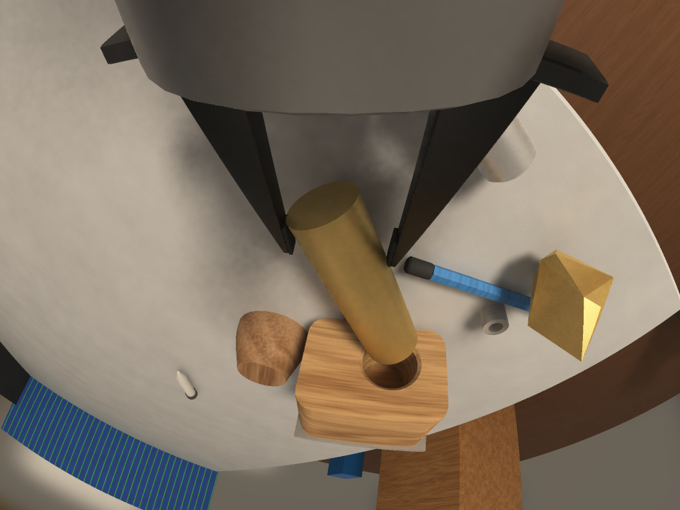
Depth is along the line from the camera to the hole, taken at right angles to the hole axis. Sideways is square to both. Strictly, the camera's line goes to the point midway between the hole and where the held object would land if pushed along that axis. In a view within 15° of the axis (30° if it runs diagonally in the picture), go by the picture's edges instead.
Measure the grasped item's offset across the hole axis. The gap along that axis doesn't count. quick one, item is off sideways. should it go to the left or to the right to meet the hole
to the right
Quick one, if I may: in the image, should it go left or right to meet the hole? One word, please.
right
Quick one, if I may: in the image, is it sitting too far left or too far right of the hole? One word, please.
left
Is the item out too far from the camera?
Yes
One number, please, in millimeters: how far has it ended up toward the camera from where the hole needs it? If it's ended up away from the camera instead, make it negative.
-4.3 mm
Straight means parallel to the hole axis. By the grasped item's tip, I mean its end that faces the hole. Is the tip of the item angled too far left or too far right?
Too far right
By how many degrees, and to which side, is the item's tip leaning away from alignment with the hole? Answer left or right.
24 degrees, right
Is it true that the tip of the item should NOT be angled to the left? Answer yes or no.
no
